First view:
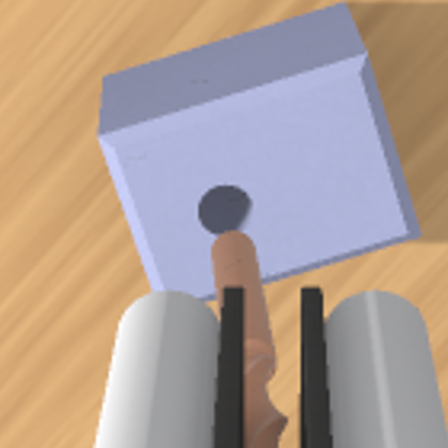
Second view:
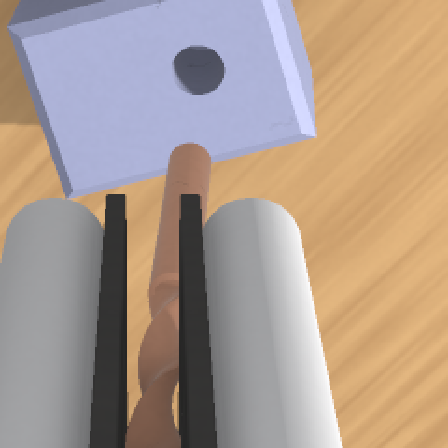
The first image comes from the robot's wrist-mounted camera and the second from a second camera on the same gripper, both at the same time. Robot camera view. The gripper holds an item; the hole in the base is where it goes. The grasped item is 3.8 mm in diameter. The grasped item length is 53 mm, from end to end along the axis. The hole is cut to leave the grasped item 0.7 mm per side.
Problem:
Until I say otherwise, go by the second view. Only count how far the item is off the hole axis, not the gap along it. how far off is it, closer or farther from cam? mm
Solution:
farther, 2.7 mm
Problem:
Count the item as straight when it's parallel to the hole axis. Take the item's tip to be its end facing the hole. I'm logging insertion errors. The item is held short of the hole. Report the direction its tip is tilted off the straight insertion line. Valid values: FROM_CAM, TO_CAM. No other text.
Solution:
TO_CAM
